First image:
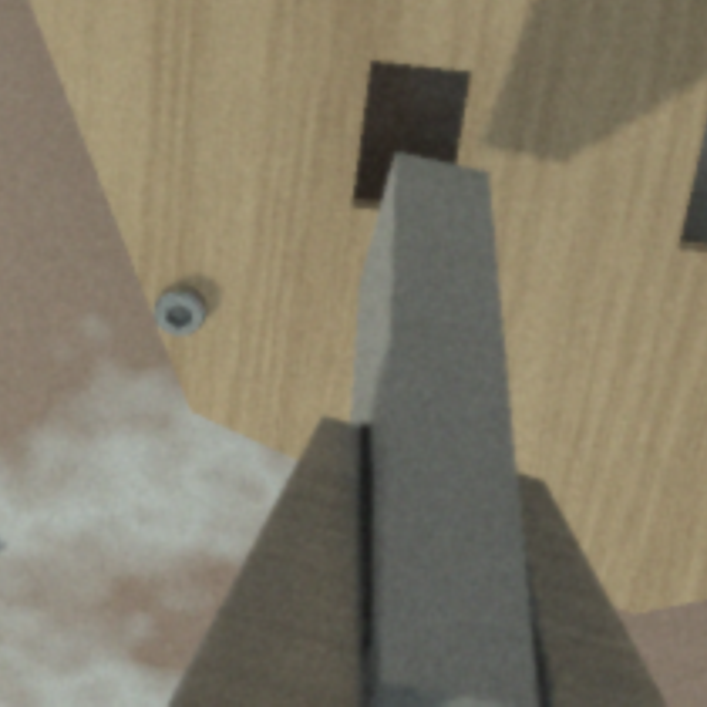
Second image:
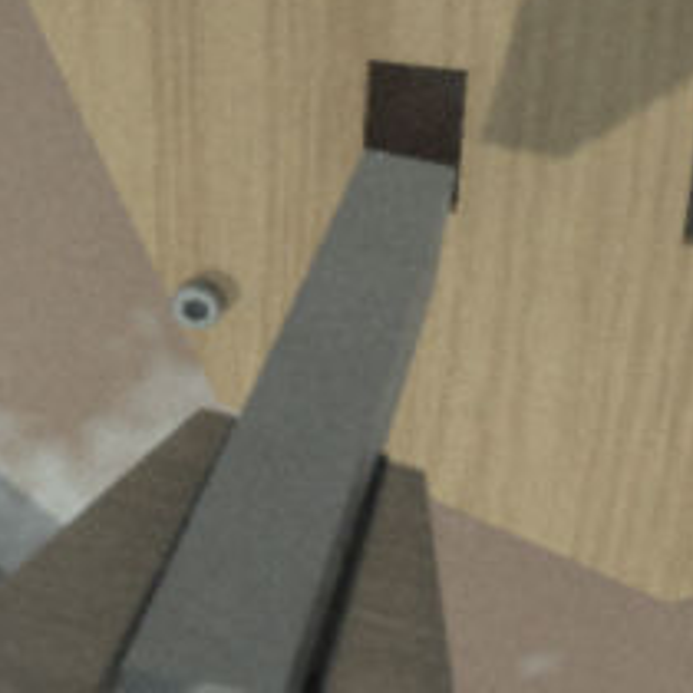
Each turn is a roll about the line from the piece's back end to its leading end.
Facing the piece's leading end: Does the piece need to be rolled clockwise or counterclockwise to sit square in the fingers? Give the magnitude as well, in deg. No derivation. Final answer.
Counterclockwise, 7°

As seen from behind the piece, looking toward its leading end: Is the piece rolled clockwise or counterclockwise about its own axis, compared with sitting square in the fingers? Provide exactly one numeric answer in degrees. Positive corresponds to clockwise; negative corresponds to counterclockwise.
-7
